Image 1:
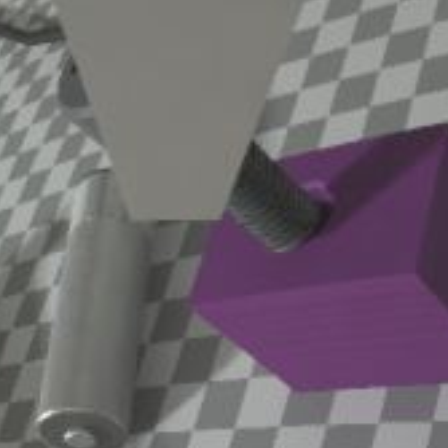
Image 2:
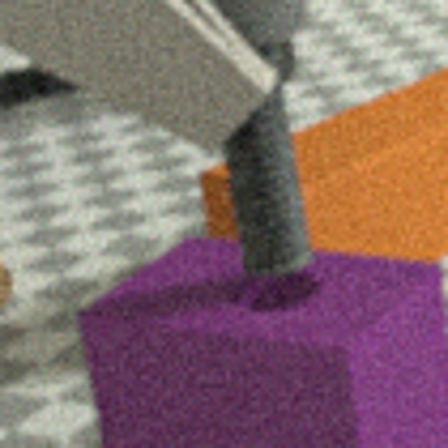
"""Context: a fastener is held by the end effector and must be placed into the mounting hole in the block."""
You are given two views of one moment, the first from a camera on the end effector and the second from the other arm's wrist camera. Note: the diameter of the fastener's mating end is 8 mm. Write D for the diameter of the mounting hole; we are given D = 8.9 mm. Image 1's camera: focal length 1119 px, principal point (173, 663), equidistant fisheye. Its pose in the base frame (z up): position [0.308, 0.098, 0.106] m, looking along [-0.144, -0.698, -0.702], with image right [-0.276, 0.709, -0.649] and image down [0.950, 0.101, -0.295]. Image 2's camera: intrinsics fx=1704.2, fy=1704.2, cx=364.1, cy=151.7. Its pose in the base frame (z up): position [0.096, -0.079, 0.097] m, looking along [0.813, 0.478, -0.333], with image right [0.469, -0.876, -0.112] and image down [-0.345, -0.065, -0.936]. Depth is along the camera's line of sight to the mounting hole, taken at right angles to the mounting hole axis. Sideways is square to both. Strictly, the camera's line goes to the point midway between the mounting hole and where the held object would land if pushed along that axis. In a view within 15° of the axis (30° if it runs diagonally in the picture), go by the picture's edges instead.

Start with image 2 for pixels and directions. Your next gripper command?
Swing the fastener's rear end 2.5° toward the viewer, pivoting on its tip. Move the fastener 1 mm to the left and 3 mm toward the viewer. Then guide it straight in.
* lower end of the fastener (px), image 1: (291, 225)
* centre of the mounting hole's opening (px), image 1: (299, 214)
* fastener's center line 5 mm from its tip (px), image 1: (267, 201)
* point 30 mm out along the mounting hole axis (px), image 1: (130, 61)
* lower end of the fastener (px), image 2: (278, 263)
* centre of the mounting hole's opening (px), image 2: (273, 291)
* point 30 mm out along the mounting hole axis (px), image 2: (235, 20)
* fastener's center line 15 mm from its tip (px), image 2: (254, 132)
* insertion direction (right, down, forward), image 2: [0.11, 0.94, 0.33]
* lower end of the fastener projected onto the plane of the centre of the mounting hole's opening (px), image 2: (280, 278)
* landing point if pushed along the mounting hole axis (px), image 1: (300, 233)
